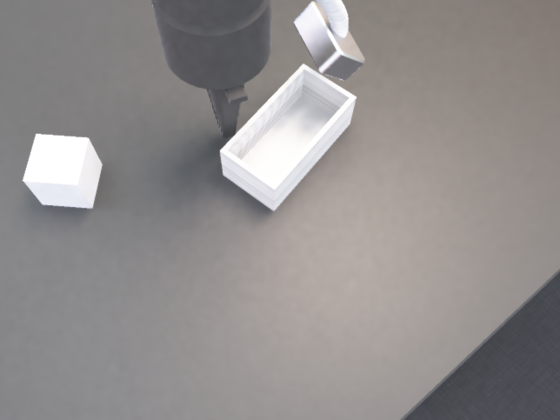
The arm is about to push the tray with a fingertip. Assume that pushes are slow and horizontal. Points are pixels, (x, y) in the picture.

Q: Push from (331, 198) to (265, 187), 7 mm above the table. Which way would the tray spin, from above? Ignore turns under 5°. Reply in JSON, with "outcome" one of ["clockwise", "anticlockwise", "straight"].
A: {"outcome": "clockwise"}
